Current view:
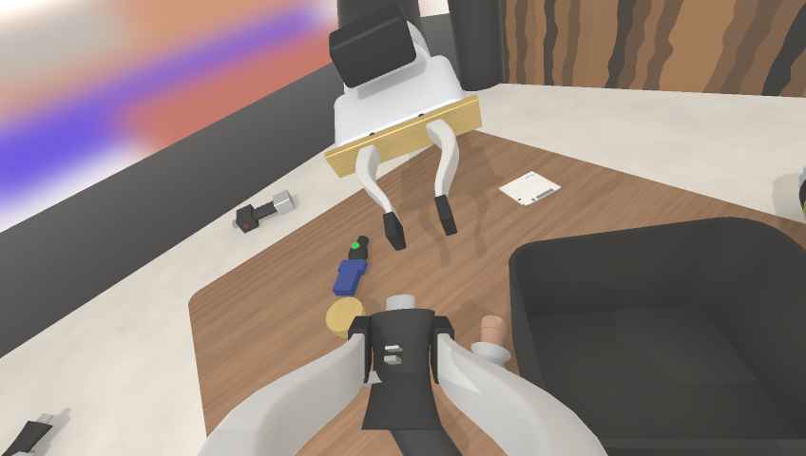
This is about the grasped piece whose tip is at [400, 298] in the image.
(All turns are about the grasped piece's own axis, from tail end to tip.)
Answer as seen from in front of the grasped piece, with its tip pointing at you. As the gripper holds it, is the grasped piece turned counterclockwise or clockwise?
Clockwise
